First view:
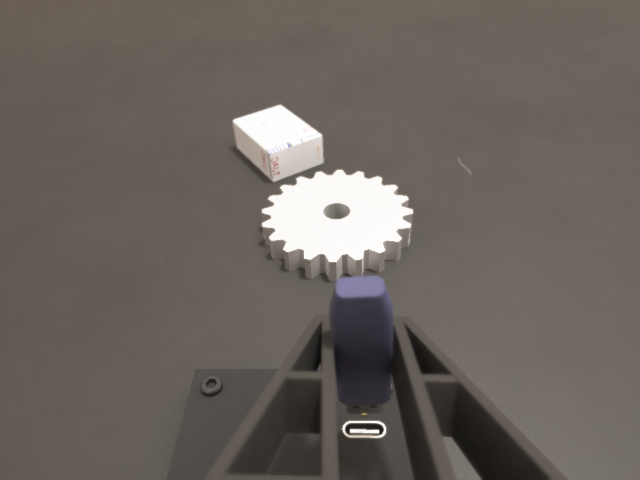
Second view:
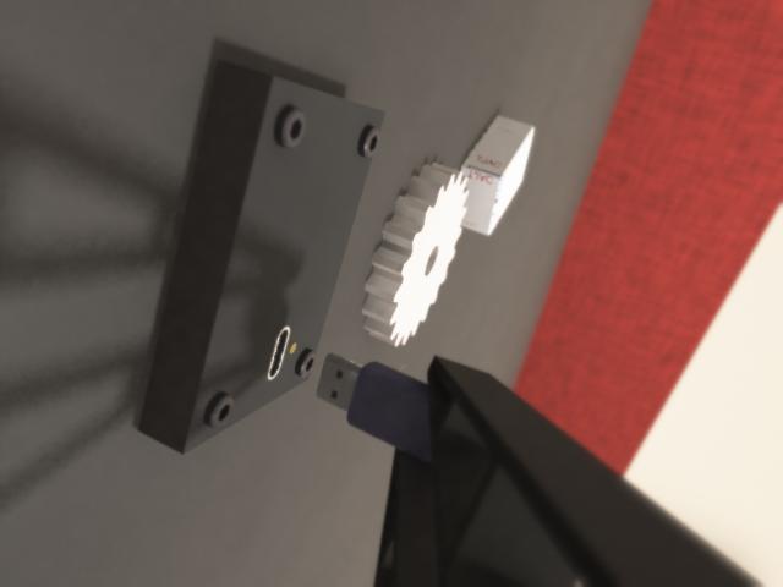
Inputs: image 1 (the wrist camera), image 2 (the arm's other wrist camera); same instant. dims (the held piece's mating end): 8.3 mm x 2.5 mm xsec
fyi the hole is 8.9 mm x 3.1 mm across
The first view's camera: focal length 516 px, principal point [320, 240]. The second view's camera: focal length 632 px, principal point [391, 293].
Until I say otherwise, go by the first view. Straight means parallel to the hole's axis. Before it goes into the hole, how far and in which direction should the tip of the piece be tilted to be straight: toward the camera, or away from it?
5° toward the camera
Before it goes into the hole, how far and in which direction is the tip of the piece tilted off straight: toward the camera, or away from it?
5° away from the camera
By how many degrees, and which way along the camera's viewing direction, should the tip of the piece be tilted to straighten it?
5° toward the camera
